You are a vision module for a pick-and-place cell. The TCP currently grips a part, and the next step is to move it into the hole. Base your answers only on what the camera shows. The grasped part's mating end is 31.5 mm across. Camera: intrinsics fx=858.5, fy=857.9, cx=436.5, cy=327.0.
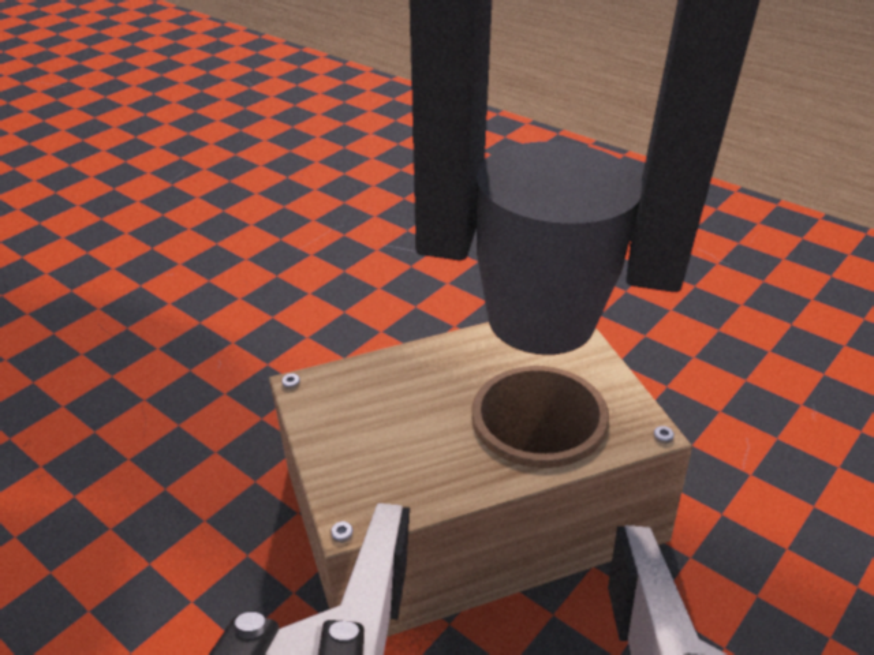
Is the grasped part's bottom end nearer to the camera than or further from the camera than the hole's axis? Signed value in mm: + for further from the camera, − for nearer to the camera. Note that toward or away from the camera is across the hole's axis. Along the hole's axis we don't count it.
-15

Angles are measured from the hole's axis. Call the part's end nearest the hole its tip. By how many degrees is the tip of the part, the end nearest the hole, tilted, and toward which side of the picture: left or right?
3° to the left

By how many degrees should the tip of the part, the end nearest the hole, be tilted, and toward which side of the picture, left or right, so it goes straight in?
3° to the right
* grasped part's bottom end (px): (541, 320)
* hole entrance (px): (540, 410)
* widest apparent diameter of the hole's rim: 119 px
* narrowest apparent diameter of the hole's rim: 83 px
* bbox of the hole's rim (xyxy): [480, 370, 599, 453]
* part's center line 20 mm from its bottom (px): (550, 247)
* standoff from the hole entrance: 43 mm
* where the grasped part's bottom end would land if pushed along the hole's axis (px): (533, 449)
